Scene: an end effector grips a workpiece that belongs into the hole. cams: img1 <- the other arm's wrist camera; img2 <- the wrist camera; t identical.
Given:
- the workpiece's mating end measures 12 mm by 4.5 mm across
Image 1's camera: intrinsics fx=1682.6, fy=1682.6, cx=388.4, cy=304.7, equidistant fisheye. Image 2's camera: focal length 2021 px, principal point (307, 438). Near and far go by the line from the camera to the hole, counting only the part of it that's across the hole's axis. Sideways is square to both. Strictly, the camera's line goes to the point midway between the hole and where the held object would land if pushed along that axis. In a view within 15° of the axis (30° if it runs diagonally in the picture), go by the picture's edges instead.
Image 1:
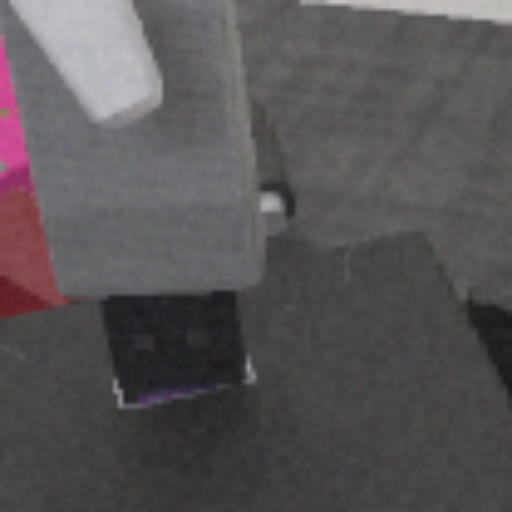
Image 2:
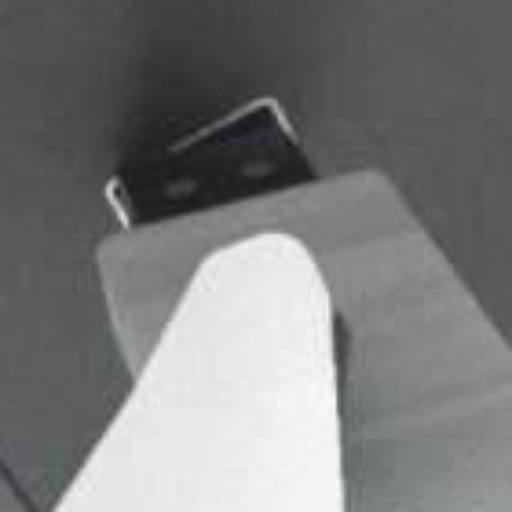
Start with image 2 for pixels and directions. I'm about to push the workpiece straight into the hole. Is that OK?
Not yet. Turn the workpiece 16 degrees counterclockwise, as seen from its tail end. Then slide it straight in.

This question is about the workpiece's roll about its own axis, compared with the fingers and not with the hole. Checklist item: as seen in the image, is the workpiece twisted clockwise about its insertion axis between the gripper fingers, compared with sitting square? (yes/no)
Yes
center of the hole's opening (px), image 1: (183, 379)
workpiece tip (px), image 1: (182, 374)
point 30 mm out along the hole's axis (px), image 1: (132, 105)
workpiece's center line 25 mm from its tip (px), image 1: (141, 149)
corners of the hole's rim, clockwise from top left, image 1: (117, 377), (241, 350), (251, 380), (123, 408)
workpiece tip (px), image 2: (205, 173)
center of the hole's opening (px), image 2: (204, 172)
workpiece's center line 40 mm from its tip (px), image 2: (378, 488)
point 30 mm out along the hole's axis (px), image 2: (323, 391)
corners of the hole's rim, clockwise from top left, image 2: (109, 187), (269, 100), (297, 157), (141, 242)
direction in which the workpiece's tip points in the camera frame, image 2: [-0.27, -0.52, 0.81]
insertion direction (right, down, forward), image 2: [-0.27, -0.52, 0.81]
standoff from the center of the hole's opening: 0.5 mm
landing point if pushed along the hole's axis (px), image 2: (203, 170)
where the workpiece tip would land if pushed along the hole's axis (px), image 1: (183, 378)
